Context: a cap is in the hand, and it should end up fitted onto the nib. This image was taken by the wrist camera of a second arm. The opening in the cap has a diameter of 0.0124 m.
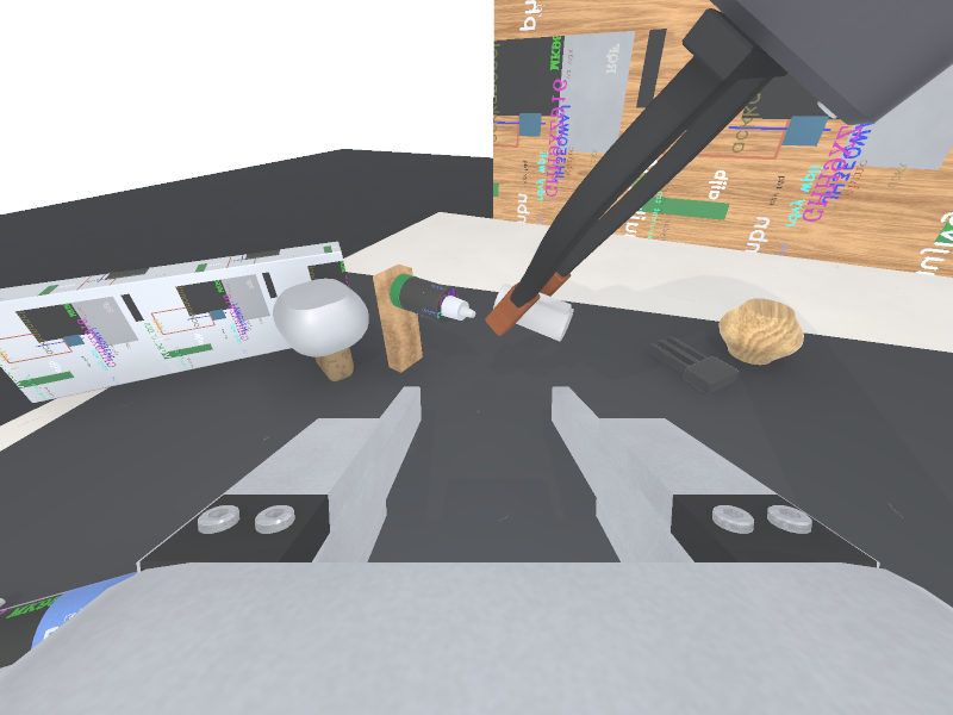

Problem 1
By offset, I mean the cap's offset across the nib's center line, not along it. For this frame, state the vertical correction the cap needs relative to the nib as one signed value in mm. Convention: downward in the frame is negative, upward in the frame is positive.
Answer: -11.0 mm

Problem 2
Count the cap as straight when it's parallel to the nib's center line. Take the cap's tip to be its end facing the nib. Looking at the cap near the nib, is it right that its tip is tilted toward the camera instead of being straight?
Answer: Yes

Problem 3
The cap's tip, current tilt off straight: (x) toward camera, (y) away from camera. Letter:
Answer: x

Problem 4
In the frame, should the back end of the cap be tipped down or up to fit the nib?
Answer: up

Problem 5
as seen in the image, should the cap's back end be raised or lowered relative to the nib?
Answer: it should be raised.

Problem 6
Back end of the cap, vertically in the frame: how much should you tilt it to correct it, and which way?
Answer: 4°, up
